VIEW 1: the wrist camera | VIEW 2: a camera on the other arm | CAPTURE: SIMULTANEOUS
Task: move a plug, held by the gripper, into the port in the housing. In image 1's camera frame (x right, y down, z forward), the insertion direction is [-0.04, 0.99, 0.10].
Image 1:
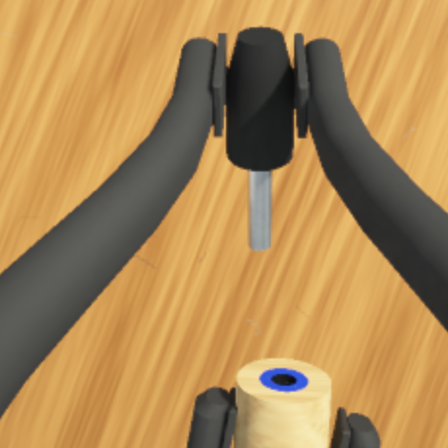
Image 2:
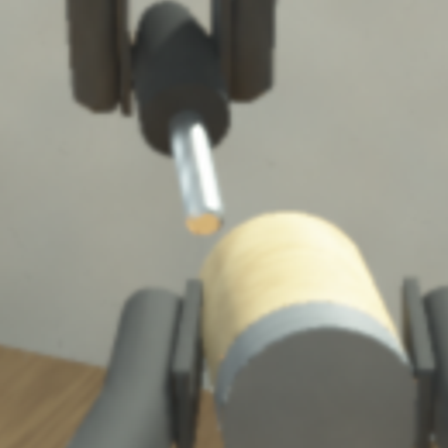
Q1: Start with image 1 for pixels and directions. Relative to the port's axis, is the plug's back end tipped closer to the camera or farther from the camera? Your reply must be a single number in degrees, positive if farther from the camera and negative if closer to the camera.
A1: -19
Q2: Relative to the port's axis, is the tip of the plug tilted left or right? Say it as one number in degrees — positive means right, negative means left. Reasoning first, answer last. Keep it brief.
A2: Tip at [259, 246]
30 mm back along its center line: [260, 85]
If it were straight, that would be at [267, 67]
The difference has a component of 5.3 px left
At about 6.37 px/mm, that's 5.3 / 6.37 = 0.8 mm
Its back end leans asin(0.8 / 30) = 2° that way, so its tip points right
Answer: 2
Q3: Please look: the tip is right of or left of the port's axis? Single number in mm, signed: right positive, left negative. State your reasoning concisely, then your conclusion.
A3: Tip at [259, 246], port at [283, 379]
Gap along the axis ≈ 22.3 mm
Pushed straight in, it lands at [253, 374]
Its miss has a component of 30.9 px left
Scale that way ≈ 5.96 px/mm
Offset = 30.9 / 5.96 = 5.2 mm
Answer: -5.2
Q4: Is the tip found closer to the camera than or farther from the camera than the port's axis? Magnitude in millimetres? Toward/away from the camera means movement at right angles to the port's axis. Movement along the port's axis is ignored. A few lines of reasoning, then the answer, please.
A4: Image 1: tip at [259, 246], port at [283, 379]
Image 2: tip at [206, 224], port at [281, 294]
Let g be the gap along the axis, d the offset away from image 1's camera, and s the offset to the right in image 1
s ≈ -5.2 mm
In image 1 it looks 20.4 mm out along the axis: 0.9 g + 0.44 d + 0.01 s = 20.4
In image 2 it looks 9.5 mm out along the axis: 0.42 g - 0.88 d - 0.21 s = 9.5
Solving: g = 22.2 mm, d = 1.0 mm
Answer: Farther, 1.0 mm
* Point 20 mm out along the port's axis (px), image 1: [289, 264]
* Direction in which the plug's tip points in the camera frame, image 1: [0.01, 0.91, 0.42]
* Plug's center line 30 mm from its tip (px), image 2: [173, 62]
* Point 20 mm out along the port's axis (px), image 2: [257, 217]
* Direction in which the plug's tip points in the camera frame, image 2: [0.15, 0.69, -0.71]
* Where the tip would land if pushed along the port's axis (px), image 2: [226, 311]
